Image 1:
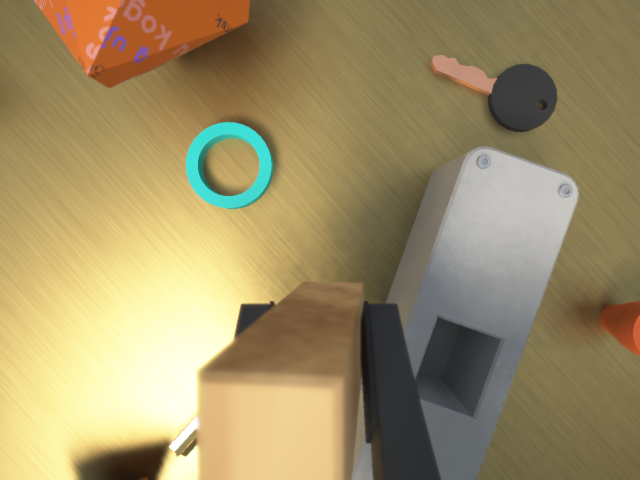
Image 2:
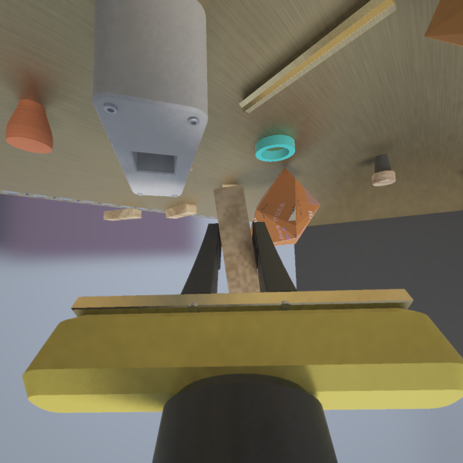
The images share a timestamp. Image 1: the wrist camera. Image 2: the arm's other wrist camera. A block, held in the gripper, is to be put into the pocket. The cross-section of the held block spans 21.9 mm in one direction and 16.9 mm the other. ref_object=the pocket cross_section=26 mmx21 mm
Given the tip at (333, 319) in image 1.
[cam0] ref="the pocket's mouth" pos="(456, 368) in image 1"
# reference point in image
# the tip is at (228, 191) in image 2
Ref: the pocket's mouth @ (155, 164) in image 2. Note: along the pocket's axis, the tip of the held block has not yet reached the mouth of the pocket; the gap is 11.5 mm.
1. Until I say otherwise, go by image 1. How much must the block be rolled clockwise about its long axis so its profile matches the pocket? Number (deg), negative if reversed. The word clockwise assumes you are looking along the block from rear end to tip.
+19
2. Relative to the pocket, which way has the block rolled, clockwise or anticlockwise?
Anticlockwise
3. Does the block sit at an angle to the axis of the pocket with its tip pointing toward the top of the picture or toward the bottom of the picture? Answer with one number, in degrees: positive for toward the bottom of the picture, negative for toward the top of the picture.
-1
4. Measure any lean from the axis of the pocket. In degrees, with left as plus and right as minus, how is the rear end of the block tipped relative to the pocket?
+7°
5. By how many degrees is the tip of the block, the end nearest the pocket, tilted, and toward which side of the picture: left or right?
7° to the right
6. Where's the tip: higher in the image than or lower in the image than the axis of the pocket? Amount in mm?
17.4 mm higher
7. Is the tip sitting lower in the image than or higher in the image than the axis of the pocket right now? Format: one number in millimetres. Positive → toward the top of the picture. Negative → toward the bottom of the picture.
+17.4
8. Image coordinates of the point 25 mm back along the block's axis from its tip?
(323, 343)
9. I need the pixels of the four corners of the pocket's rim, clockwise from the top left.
(438, 317), (502, 340), (473, 418), (410, 396)
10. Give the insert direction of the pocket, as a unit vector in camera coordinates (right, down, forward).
[0.00, -0.02, 1.00]
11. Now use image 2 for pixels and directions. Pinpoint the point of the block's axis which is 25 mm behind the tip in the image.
(235, 231)
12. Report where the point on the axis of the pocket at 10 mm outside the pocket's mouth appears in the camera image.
(155, 182)
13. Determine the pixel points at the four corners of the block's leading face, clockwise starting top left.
(215, 188), (241, 184), (240, 194), (218, 197)
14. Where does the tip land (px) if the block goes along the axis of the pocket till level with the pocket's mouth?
(228, 173)
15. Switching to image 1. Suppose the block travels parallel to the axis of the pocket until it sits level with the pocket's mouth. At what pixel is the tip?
(332, 312)
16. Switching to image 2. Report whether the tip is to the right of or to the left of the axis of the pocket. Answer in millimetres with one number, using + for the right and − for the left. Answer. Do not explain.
+41.1
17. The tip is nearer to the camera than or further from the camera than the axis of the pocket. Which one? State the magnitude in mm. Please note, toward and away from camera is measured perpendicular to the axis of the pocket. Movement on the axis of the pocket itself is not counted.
9.9 mm further
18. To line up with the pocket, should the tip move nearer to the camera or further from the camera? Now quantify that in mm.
9.9 mm nearer
